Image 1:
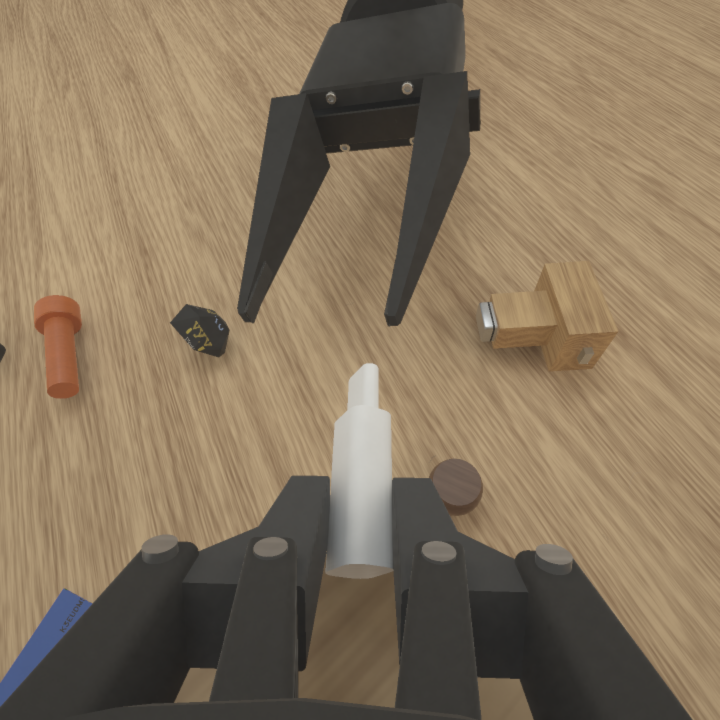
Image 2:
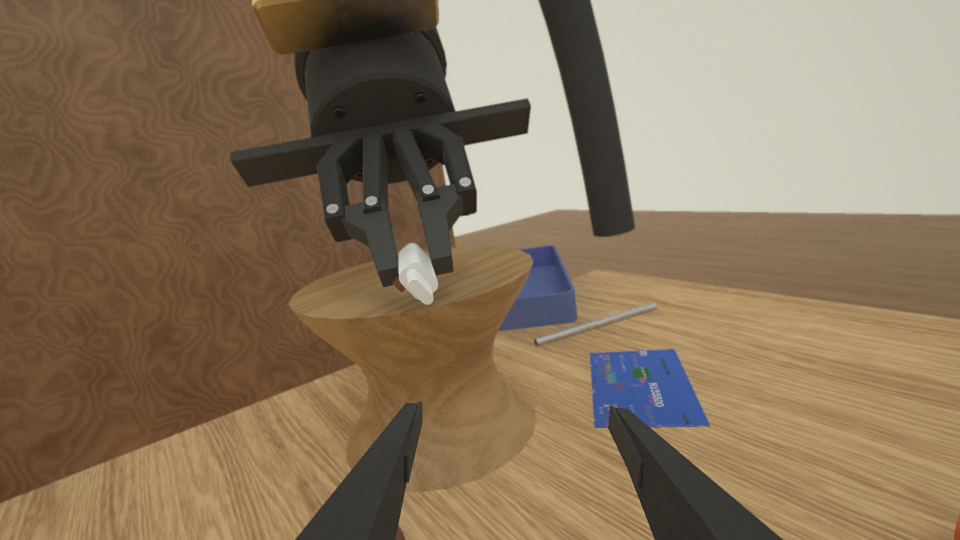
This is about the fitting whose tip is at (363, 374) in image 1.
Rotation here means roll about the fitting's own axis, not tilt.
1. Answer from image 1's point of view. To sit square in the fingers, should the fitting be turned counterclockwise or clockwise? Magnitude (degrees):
counterclockwise, 29 degrees

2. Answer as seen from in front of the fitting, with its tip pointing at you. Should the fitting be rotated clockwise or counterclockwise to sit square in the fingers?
clockwise

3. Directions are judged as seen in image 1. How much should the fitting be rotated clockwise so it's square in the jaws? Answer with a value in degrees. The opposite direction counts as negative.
-29

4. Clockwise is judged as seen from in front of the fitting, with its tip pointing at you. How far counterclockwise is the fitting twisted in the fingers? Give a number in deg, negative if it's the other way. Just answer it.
29
